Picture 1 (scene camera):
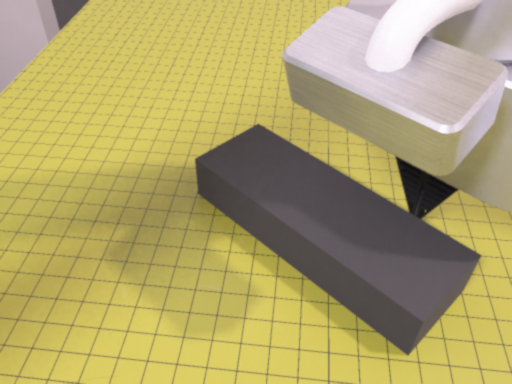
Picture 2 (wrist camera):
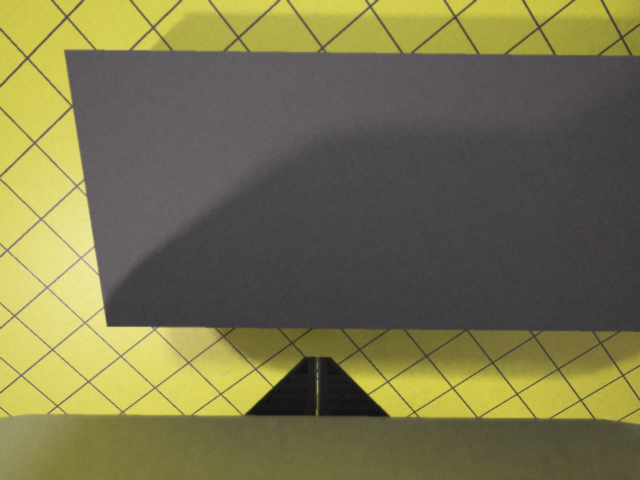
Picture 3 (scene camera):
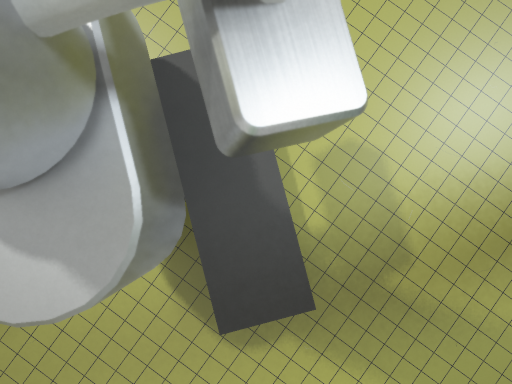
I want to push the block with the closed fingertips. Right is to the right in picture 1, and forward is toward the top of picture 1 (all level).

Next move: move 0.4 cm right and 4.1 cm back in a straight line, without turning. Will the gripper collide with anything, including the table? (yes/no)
yes
